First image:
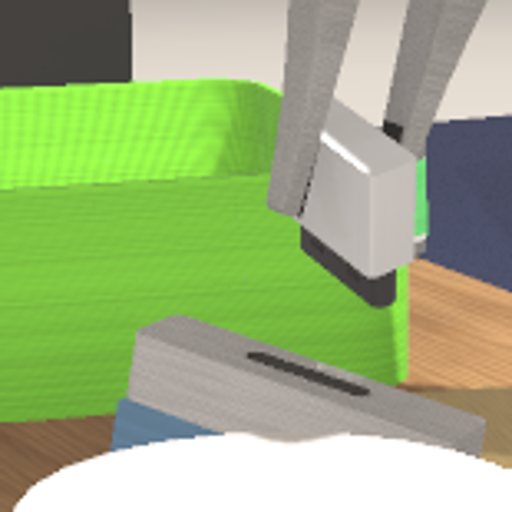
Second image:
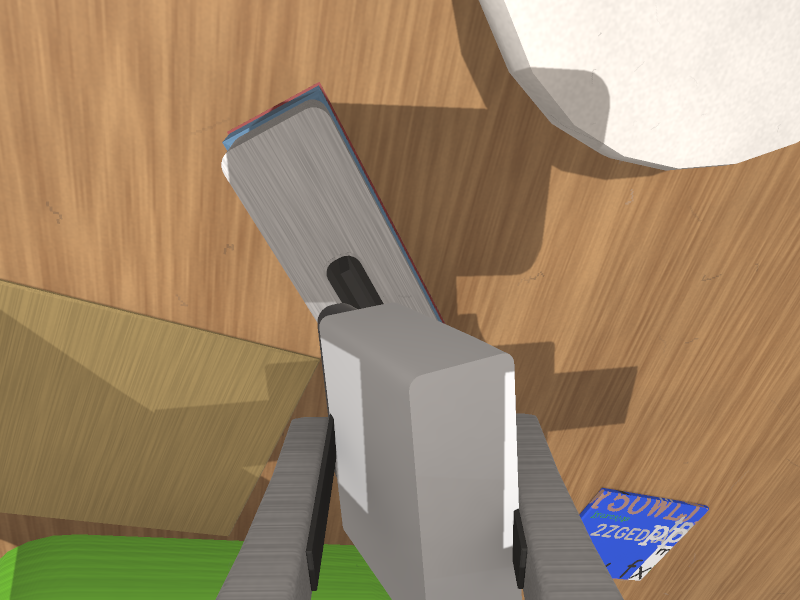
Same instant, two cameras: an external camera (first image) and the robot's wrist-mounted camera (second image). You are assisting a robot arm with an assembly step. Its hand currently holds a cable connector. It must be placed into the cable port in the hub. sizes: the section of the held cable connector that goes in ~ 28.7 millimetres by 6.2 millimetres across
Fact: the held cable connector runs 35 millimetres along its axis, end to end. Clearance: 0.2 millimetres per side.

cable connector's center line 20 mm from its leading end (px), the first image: (347, 193)
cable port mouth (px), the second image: (375, 324)
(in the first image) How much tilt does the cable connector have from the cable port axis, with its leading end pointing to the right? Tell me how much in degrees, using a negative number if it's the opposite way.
8
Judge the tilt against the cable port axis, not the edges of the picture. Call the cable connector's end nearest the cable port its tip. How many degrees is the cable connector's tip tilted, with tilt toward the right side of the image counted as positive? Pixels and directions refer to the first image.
8°
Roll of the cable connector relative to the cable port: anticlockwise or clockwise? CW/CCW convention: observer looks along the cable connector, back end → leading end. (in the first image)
clockwise
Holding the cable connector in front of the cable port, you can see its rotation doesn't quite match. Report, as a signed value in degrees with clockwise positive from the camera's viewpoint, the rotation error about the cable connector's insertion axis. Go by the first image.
+24 degrees
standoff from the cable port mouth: 21.4 mm
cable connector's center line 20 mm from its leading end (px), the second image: (405, 450)
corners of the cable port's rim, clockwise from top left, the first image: (240, 356), (255, 349), (375, 391), (361, 398)
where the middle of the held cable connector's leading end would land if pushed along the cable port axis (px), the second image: (337, 333)
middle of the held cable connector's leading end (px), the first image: (347, 273)
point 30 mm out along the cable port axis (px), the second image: (398, 416)
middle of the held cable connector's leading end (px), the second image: (345, 395)
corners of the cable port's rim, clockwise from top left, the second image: (320, 267), (353, 250), (424, 375), (394, 390)
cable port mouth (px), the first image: (307, 373)
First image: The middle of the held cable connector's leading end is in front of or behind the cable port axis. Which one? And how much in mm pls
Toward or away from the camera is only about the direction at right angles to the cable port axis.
behind, 5.3 mm
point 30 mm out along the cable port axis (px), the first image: (331, 237)
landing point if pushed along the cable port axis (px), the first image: (330, 369)
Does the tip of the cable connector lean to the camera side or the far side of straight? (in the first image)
It leans to the far side, by 19°.
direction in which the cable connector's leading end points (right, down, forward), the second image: [-0.45, -0.19, 0.87]
